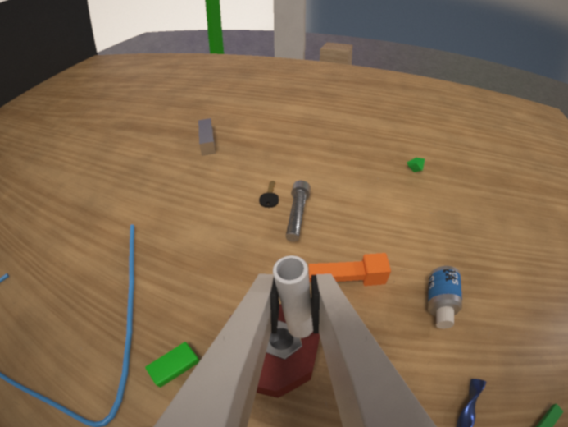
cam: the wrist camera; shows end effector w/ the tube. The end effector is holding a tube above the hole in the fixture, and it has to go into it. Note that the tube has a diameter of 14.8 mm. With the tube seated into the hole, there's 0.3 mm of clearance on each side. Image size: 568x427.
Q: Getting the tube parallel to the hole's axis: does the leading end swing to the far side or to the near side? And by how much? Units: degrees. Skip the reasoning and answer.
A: 0 degrees
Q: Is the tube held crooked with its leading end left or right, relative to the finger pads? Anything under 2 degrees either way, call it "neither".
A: Right
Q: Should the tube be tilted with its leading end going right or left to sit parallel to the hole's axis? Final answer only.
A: Left
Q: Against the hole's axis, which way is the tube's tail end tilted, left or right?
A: Left
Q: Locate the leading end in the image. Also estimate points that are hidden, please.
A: [300, 326]
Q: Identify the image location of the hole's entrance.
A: [281, 338]
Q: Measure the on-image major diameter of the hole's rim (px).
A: 25 px
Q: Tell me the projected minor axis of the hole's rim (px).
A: 22 px
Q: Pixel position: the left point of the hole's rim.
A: [268, 338]
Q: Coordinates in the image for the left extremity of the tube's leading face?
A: [287, 327]
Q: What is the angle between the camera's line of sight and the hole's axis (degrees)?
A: 22 degrees
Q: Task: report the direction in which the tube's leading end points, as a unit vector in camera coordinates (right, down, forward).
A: [0.09, 0.81, 0.58]
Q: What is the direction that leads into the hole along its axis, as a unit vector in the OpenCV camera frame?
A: [0.00, 0.81, 0.59]
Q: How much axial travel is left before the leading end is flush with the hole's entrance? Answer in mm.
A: 19.6 mm
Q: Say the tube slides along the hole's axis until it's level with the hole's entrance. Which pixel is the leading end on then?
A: [300, 338]
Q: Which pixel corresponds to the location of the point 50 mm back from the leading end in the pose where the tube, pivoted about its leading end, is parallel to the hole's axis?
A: [302, 280]
